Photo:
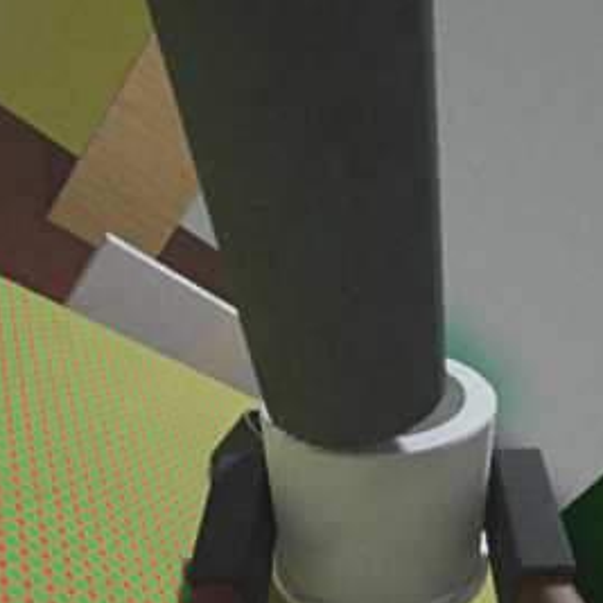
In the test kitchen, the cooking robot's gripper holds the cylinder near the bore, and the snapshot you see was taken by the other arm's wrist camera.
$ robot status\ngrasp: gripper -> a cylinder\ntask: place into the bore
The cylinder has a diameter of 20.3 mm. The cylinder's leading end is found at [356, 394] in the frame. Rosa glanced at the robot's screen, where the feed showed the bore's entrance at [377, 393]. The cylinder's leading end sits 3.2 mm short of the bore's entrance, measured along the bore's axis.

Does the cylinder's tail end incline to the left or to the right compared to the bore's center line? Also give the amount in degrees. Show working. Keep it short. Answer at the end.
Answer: Tip at [356, 394]
30 mm back along its center line: [304, 76]
If it were straight, that would be at [341, 65]
The difference has a component of 34.8 px to the left
At about 12.45 px/mm, that's 34.8 / 12.45 = 2.8 mm
Its tail end leans asin(2.8 / 30) = 5° that way, so its tip points to the right
=> Left, 5°
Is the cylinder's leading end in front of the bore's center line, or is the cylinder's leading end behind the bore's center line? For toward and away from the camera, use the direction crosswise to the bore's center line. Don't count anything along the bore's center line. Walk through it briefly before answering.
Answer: Tip at [356, 394], bore at [377, 393]
Gap along the axis ≈ 3.2 mm
Pushed straight in, it lands at [357, 420]
Its miss has a component of 25.8 px toward the viewer
Scale that way ≈ 3.94 px/mm
Offset = 25.8 / 3.94 = 6.5 mm
=> In front
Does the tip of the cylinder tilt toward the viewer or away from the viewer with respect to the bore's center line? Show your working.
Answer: If it were straight, the cylinder would be seen about 64° from end-on
It's seen about 55° from end-on
Its tail end leans 64 - 55 = 9° toward the viewer, so its tip points away from the viewer
=> Away
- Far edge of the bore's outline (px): [375, 357]
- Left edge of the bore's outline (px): [288, 396]
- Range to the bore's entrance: 7.9 cm
